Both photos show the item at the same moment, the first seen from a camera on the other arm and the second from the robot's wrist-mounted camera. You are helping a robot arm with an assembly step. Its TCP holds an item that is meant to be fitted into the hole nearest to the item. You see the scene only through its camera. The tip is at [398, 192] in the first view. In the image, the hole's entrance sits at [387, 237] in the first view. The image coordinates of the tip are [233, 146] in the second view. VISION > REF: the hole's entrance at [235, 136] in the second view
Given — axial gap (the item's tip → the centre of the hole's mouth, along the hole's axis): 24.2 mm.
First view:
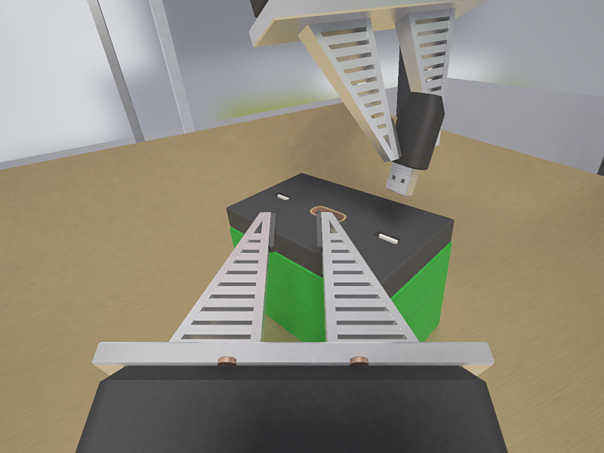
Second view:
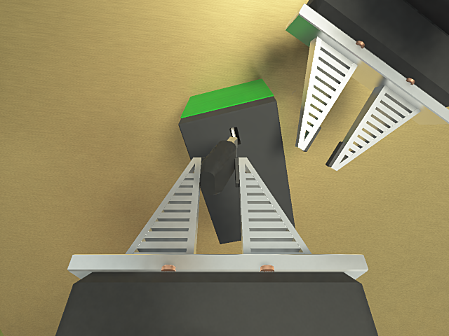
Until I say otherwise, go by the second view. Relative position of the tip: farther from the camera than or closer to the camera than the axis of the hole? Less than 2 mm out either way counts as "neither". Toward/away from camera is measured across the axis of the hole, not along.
closer
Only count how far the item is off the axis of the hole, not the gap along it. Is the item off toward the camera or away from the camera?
toward the camera
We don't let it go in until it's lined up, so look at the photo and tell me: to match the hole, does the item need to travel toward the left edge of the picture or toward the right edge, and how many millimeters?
Toward the right edge, 1.6 mm
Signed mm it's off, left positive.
1.6 mm
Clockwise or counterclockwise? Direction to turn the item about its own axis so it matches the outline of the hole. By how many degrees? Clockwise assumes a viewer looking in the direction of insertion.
14° counterclockwise
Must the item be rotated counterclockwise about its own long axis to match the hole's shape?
yes
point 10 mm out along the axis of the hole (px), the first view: [387, 218]
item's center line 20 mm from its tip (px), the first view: [411, 145]
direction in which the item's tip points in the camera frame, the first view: [-0.18, 0.92, 0.35]
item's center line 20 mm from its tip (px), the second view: [222, 162]
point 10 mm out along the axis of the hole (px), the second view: [235, 142]
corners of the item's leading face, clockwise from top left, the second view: [229, 136], [237, 137], [237, 156], [229, 155]
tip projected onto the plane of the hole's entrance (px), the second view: [232, 131]
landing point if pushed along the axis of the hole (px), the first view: [395, 238]
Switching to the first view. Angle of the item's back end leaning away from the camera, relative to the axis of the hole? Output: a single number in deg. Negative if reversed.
14
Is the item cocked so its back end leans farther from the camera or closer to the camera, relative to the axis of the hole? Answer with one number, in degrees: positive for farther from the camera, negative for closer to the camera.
14
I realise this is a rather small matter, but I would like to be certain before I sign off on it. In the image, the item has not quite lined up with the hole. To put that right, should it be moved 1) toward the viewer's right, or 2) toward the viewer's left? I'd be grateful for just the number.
2
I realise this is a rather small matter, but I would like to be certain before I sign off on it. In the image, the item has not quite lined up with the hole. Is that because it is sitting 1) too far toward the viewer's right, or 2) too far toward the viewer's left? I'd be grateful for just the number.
1
